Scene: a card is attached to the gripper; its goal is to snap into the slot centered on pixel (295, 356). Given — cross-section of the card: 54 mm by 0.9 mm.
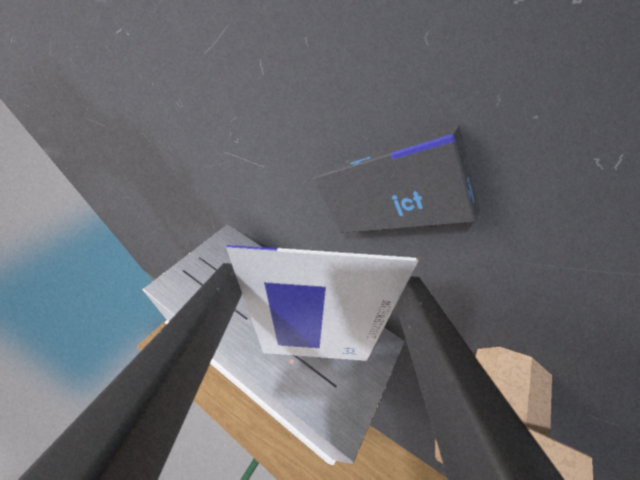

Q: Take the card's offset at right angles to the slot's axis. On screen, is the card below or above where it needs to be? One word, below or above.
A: below
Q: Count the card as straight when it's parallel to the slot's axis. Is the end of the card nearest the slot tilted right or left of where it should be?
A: right
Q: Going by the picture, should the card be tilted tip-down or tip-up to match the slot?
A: tip-up
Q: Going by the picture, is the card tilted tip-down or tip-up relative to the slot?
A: tip-down
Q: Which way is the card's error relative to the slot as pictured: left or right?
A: Right
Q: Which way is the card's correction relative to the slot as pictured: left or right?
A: Left
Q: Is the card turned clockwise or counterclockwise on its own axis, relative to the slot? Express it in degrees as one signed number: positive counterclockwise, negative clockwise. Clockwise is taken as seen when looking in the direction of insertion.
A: 29
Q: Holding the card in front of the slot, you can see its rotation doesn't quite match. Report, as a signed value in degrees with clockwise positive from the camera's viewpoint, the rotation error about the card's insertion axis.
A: -29 degrees
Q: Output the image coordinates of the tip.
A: (314, 356)
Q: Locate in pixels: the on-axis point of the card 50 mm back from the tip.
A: (317, 311)
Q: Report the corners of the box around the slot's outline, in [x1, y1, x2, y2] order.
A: [258, 327, 335, 387]
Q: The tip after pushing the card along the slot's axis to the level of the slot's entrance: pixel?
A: (311, 361)
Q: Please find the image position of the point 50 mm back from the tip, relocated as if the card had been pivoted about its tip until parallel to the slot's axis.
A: (332, 319)
